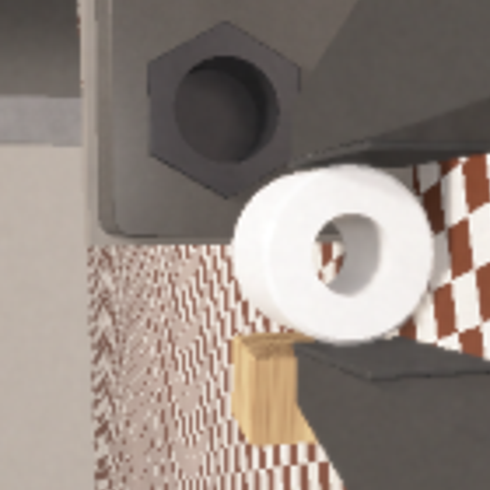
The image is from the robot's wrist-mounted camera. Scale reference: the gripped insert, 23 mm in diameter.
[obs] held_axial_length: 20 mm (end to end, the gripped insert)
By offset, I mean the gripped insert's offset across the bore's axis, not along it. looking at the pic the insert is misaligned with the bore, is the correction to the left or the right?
to the right
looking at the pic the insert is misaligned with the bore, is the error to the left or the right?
to the left
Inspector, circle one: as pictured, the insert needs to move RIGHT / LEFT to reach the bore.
Right
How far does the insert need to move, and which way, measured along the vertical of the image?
30 mm toward the top
